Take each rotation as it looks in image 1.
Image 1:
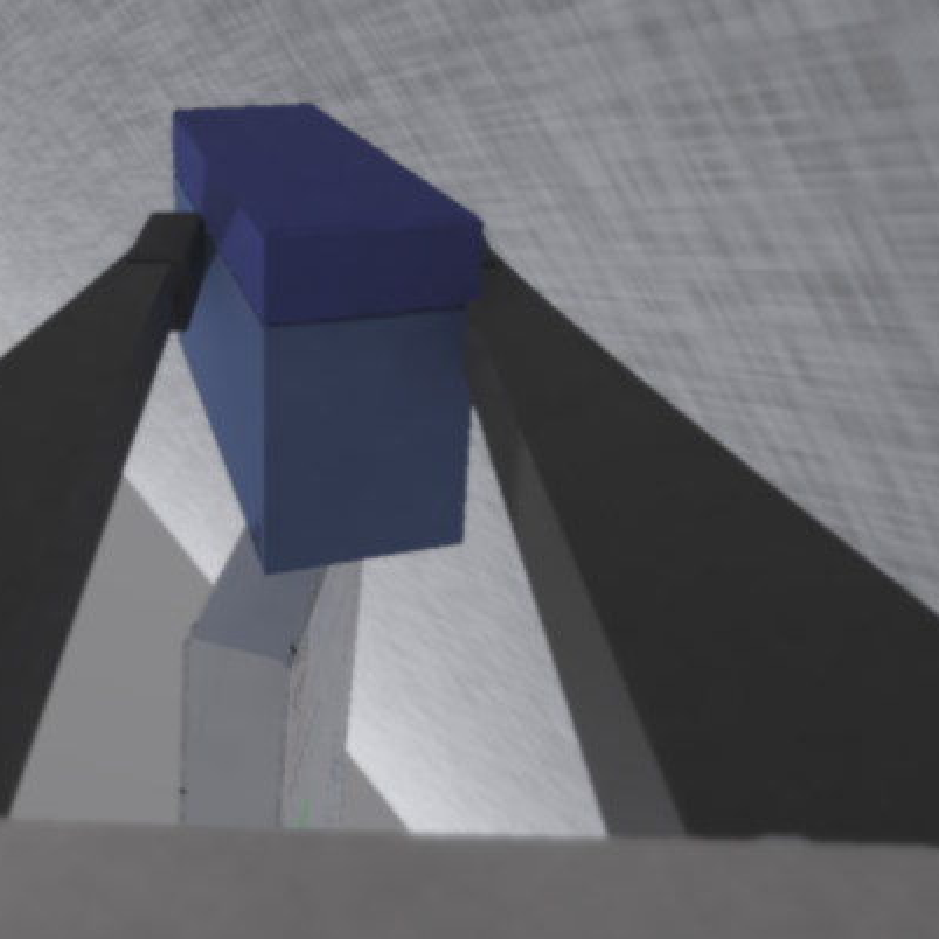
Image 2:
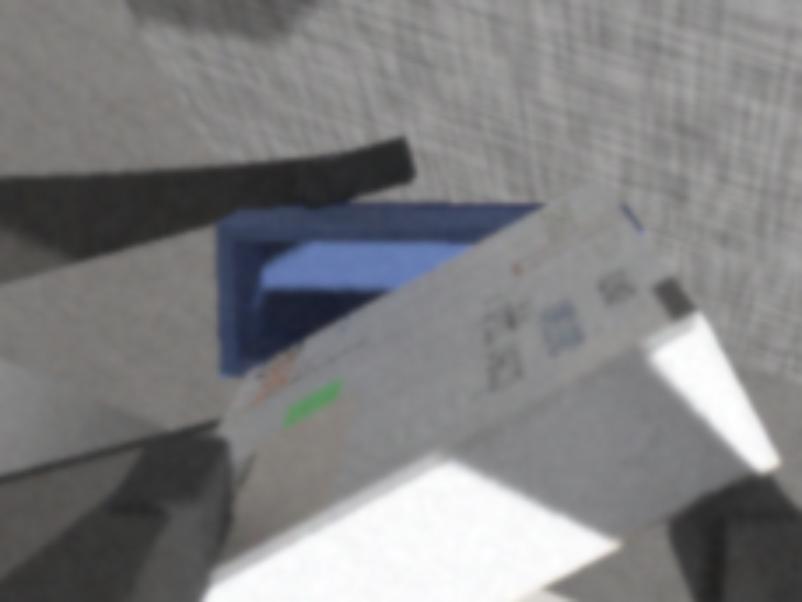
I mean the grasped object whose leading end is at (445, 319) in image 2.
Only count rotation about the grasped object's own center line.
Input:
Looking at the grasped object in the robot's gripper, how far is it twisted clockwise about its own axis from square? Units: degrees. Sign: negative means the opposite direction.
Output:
30
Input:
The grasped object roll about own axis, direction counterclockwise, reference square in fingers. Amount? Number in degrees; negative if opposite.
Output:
-30
